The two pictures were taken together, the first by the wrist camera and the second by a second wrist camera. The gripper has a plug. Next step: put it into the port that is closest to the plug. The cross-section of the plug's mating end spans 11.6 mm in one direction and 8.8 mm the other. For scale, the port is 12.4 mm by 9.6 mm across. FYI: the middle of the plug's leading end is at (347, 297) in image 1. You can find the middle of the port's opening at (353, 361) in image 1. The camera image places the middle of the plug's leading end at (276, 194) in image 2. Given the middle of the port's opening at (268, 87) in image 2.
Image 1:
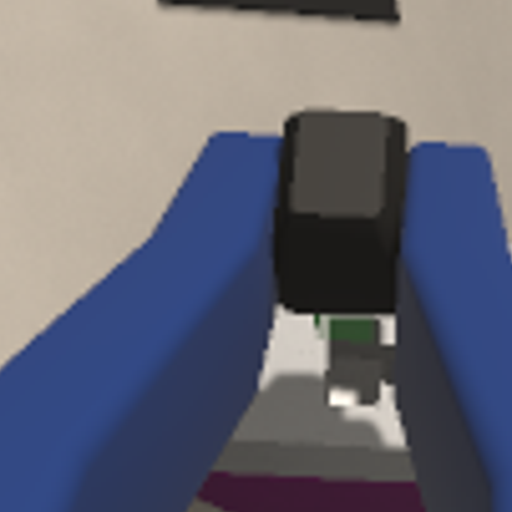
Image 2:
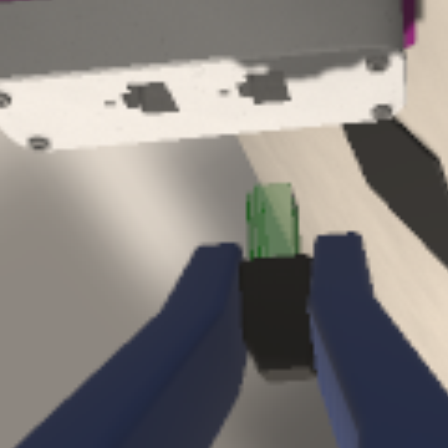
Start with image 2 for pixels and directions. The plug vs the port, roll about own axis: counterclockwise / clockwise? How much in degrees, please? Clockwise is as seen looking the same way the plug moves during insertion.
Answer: 0°

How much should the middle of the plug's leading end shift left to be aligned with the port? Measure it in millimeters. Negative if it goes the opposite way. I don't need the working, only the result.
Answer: 0.4

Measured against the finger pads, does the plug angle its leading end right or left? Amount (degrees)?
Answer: 0°
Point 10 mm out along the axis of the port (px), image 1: (352, 334)
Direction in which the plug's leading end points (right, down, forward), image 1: [-0.06, 0.35, 0.93]
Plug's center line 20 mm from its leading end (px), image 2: (282, 295)
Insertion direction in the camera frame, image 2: [-0.08, -0.98, 0.19]
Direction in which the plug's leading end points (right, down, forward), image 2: [-0.08, -0.98, 0.19]
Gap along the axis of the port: 21.9 mm
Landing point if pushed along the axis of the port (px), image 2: (270, 88)
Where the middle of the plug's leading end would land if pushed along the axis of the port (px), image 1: (351, 360)
